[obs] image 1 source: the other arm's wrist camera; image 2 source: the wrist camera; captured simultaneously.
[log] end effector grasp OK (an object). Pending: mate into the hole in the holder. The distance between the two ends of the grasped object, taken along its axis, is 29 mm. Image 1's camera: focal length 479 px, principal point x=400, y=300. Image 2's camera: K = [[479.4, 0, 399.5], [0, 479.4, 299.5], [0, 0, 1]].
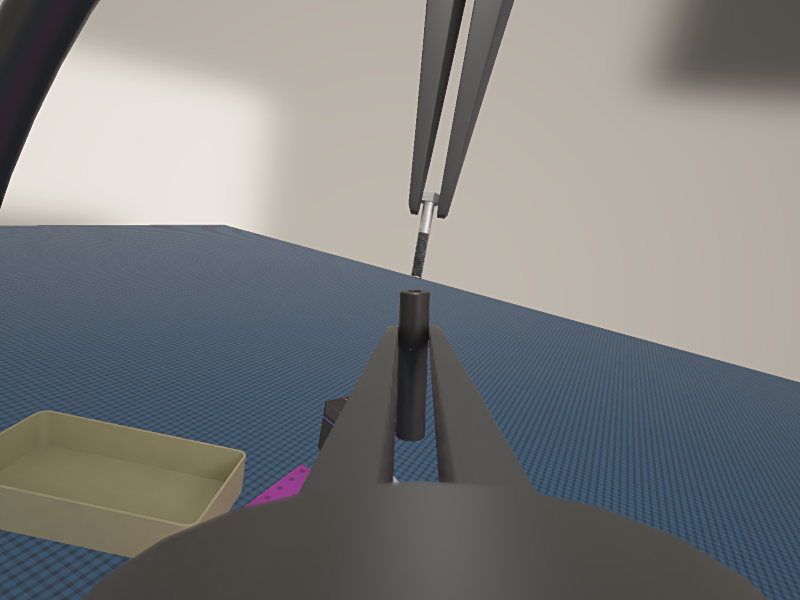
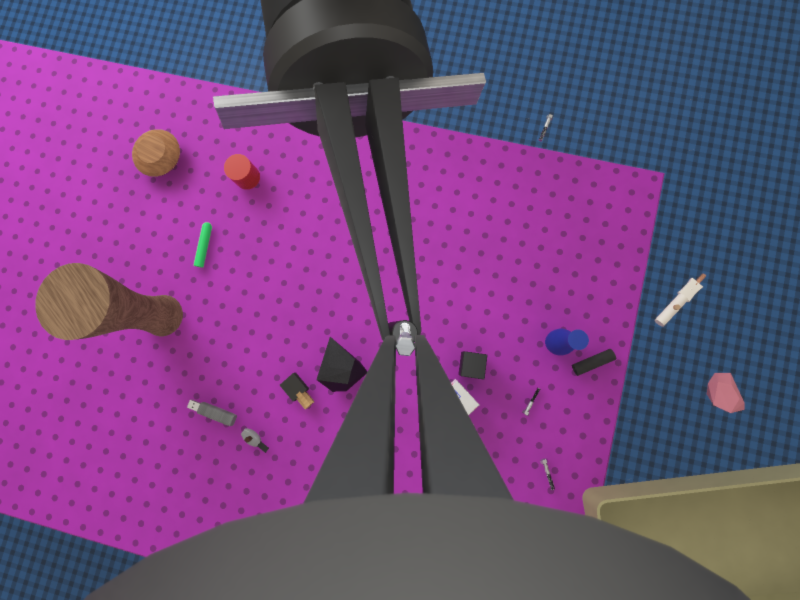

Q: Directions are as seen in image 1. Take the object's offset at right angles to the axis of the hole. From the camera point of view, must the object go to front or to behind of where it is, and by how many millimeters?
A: To behind, 2.3 mm

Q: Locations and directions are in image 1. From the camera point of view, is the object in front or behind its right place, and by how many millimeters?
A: In front, 2.3 mm

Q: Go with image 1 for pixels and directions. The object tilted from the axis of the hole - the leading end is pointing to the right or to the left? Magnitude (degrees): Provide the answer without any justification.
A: 8 deg left

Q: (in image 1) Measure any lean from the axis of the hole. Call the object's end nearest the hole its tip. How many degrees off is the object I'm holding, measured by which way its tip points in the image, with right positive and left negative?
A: -8°

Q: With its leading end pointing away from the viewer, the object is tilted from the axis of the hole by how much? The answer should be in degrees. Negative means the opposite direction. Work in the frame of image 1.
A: -12

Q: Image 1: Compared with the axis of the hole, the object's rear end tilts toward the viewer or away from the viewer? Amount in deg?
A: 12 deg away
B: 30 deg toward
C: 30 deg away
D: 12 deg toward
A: A

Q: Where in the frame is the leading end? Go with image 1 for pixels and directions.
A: x=416, y=277

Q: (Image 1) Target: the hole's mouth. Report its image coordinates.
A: x=414, y=291

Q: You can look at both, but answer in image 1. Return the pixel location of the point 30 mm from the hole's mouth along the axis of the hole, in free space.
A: x=417, y=201

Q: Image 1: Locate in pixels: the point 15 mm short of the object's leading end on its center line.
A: x=423, y=234

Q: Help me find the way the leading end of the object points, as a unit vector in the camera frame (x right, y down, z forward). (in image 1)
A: [-0.18, 0.98, -0.05]

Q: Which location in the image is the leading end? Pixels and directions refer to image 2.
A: x=404, y=327

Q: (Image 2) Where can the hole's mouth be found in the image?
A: x=405, y=333

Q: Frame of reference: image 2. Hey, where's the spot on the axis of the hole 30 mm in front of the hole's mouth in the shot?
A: x=415, y=334

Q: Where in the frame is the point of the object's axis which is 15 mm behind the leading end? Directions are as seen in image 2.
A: x=405, y=336

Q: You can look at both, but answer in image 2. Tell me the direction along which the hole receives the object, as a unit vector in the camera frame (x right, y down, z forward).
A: [-0.10, 0.06, 0.99]

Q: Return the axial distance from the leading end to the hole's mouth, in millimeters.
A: 4.8

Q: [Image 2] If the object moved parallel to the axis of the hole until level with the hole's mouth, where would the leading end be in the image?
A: x=403, y=327

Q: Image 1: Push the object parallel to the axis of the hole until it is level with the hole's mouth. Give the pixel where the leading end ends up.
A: x=415, y=292

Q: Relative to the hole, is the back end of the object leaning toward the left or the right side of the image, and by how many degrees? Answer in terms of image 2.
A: Toward the left side, 6 degrees

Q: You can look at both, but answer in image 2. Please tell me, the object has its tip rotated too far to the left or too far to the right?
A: Too far to the right.

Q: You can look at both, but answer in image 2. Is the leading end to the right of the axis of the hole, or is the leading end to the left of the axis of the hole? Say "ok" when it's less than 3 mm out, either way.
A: ok

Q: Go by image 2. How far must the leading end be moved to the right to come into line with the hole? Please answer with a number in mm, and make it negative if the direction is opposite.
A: 0.6
